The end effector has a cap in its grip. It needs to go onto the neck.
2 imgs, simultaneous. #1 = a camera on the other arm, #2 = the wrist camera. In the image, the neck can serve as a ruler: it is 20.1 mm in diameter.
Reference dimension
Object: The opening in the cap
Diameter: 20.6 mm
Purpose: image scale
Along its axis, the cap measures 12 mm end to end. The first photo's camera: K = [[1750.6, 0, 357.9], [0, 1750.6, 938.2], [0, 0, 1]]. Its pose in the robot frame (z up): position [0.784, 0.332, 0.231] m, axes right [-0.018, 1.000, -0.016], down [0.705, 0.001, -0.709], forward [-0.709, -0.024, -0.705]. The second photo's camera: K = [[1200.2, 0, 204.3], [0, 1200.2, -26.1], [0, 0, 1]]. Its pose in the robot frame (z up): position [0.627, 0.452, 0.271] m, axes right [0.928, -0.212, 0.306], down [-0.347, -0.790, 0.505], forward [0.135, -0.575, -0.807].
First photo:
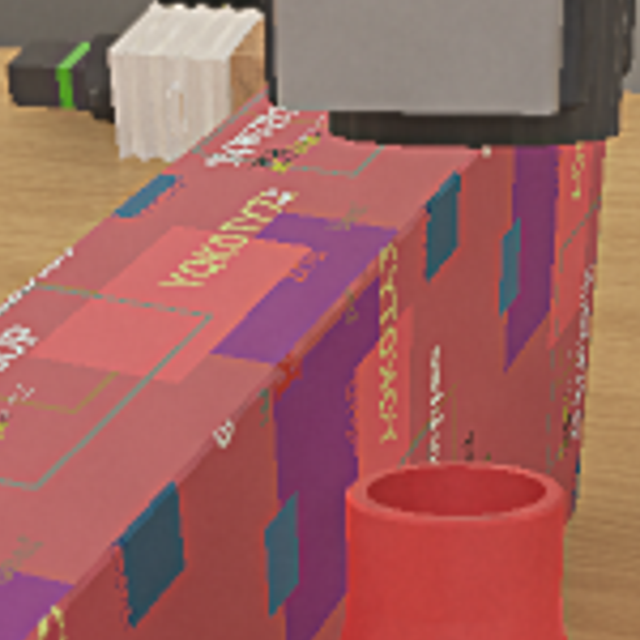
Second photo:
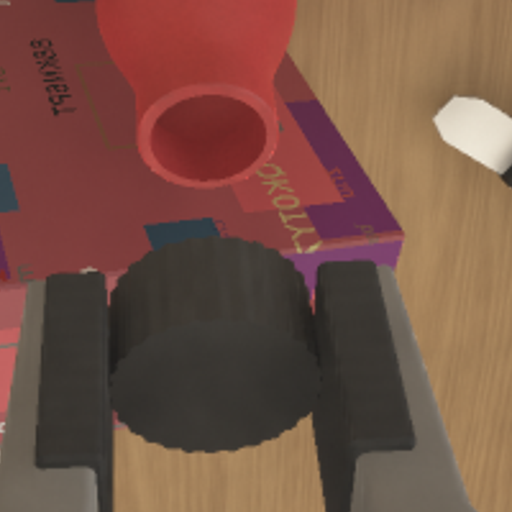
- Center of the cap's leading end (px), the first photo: [473, 132]
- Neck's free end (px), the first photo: [455, 489]
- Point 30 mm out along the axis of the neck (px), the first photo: [462, 128]
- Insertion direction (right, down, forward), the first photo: [0.01, 0.87, 0.50]
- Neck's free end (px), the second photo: [208, 139]
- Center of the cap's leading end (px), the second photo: [209, 305]
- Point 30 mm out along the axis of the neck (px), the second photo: [223, 311]
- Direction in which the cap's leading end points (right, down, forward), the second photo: [-0.06, -0.57, 0.82]
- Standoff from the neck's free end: 29.6 mm
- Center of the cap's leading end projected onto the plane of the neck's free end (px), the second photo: [196, 136]
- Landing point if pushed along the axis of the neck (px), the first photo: [466, 485]
